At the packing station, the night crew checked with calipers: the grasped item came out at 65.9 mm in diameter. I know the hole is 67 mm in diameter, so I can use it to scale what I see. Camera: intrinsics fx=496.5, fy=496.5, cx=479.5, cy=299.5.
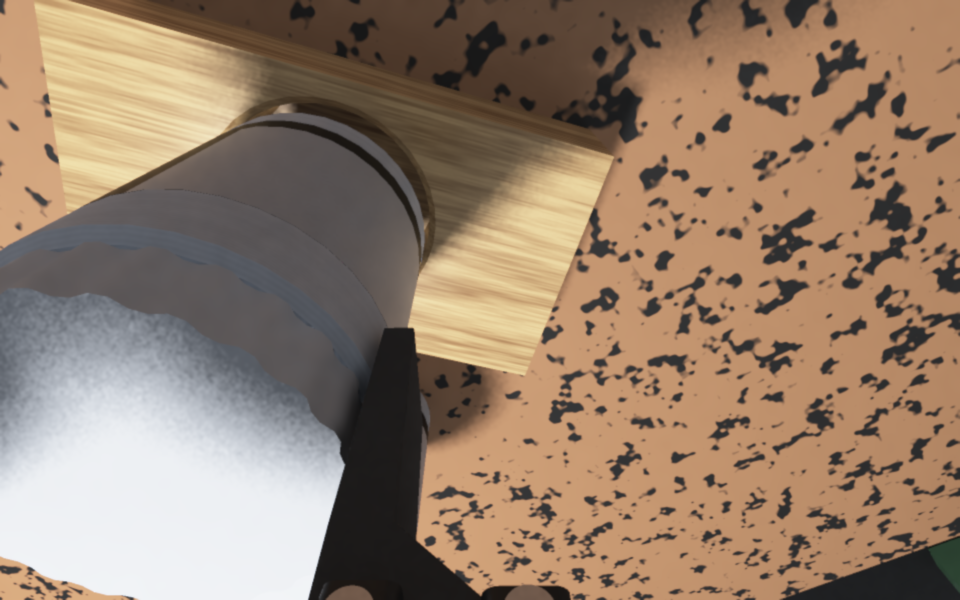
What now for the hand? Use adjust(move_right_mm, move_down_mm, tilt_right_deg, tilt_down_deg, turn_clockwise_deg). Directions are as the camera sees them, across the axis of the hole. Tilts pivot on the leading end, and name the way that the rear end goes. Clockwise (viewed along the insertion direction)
adjust(0.0, 0.0, 0, 0, 0)
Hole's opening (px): [321, 217]
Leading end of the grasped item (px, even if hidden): [314, 227]
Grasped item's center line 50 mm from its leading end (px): [247, 320]
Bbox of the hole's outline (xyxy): [211, 104, 428, 308]
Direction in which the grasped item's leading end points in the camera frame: [-0.01, -0.51, 0.86]
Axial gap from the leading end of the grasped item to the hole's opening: 9 mm
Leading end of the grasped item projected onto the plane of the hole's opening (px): [321, 217]
